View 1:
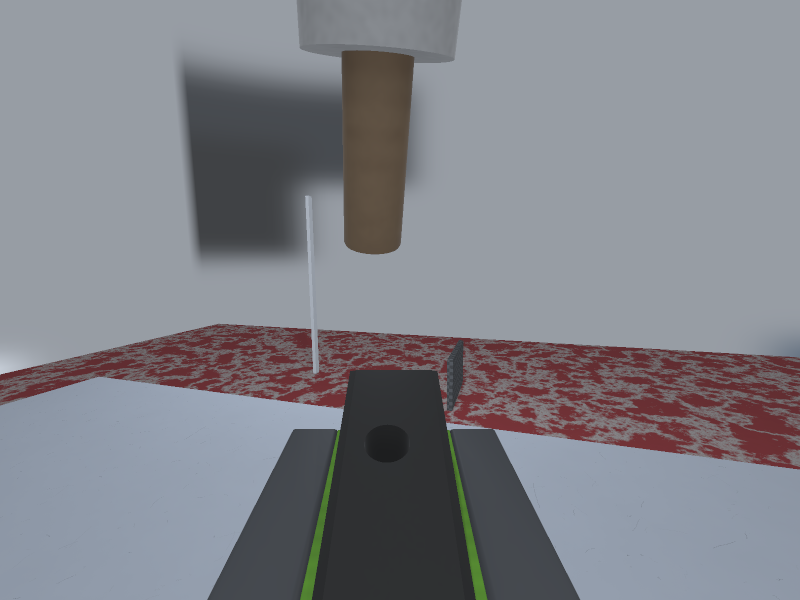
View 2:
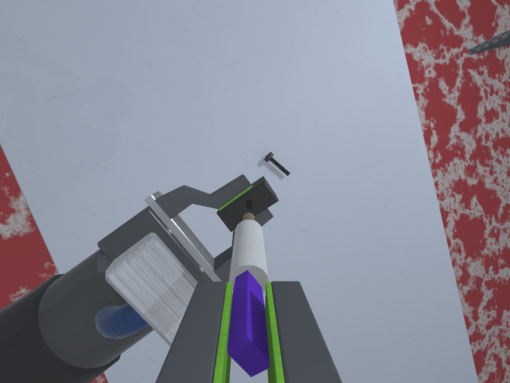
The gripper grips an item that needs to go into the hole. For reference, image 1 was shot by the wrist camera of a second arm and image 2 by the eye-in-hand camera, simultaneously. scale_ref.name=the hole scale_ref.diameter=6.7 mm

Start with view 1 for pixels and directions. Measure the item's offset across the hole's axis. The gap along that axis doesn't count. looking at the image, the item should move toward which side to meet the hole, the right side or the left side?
the right side
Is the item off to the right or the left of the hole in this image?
The left
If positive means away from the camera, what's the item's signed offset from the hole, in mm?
+1.0 mm
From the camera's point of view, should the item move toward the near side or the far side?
Toward the near side.
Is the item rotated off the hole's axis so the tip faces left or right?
left
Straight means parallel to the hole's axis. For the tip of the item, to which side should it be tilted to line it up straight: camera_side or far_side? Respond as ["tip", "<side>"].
["tip", "camera_side"]
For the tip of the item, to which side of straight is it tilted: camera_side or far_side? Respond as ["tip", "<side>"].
["tip", "far_side"]
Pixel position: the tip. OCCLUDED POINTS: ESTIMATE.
[372, 243]
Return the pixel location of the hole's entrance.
[387, 442]
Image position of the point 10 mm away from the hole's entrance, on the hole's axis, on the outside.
[386, 390]
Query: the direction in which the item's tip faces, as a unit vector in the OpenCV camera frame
[-0.06, 0.85, 0.52]
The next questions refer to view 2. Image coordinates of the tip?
[248, 217]
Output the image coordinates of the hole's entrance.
[249, 204]
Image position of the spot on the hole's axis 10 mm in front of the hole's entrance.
[248, 209]
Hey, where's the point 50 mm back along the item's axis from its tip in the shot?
[248, 280]
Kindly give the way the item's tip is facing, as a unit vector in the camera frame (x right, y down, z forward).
[-0.01, -0.31, 0.95]
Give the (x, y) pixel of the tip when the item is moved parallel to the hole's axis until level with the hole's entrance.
[249, 202]
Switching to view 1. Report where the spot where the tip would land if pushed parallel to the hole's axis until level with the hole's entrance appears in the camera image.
[378, 437]
